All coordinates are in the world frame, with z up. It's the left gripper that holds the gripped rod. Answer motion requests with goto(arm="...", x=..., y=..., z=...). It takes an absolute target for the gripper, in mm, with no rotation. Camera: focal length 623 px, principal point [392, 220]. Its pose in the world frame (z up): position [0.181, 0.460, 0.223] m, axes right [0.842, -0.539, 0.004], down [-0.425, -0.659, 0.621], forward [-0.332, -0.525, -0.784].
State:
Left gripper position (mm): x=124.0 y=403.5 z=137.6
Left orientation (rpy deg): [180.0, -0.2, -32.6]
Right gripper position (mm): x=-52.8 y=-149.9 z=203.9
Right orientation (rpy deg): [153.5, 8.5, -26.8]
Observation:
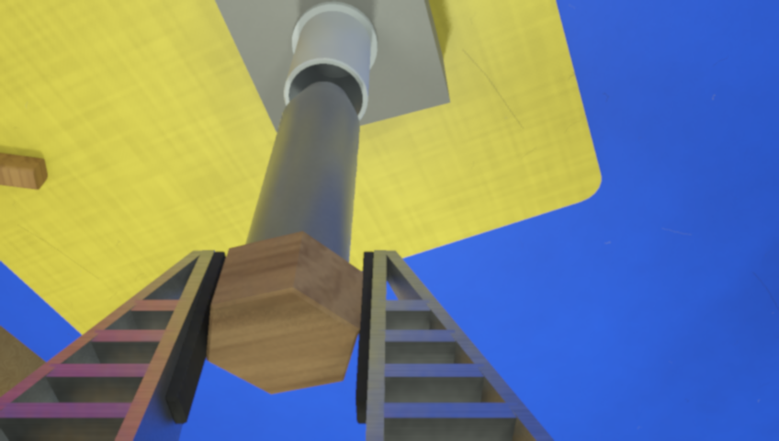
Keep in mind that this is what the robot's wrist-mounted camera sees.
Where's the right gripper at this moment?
x=-52.8 y=-149.9 z=203.9
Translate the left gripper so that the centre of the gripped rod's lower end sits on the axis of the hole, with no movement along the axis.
goto(arm="left", x=124.1, y=403.5, z=137.6)
